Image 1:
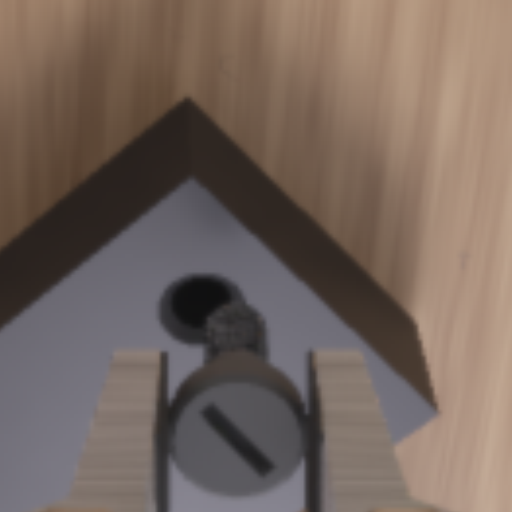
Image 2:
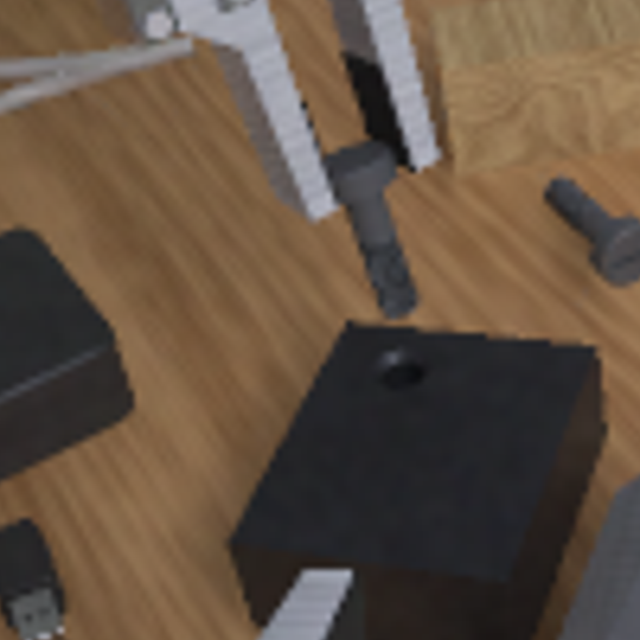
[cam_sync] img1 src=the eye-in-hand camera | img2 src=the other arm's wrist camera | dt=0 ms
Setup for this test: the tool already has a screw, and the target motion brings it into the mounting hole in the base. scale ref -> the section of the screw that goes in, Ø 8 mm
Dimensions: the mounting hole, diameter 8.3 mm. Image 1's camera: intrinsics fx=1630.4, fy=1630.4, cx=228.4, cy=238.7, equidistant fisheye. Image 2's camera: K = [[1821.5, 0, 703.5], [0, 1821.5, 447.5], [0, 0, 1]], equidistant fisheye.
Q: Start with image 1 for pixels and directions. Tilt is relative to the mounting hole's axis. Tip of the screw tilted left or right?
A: Right

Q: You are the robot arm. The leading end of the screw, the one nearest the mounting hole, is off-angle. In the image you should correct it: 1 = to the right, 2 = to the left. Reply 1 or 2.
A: 2

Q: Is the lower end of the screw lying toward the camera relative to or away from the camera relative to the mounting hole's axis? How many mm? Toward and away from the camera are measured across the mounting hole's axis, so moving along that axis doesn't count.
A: Toward, 3 mm

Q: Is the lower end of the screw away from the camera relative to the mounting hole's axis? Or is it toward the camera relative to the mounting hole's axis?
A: Toward

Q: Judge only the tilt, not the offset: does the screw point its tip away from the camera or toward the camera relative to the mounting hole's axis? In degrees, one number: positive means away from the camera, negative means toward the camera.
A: 13

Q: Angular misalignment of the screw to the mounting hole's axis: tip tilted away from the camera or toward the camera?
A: Away

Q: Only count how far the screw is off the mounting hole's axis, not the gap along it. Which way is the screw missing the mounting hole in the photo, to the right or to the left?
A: It's missing it to the right.

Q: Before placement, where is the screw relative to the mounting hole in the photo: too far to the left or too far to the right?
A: It's too far to the right.

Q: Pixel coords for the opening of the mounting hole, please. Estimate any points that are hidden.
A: [202, 310]

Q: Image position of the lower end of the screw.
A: [236, 330]

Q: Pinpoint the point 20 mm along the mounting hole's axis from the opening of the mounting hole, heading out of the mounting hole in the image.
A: [207, 401]

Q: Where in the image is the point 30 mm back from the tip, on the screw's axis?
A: [237, 431]

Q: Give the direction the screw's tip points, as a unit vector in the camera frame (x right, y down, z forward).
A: [0.00, -0.31, 0.95]

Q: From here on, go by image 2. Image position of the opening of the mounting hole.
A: [400, 368]

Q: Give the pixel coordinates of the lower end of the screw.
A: [401, 309]

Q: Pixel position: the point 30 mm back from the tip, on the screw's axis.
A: [354, 169]

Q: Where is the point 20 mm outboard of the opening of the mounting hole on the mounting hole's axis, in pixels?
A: [385, 286]

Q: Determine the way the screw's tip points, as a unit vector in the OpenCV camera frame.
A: [0.21, 0.81, 0.54]

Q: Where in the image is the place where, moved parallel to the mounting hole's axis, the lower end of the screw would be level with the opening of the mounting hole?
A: [409, 350]

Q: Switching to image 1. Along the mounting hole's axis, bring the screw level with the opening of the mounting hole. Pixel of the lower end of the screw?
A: [232, 286]
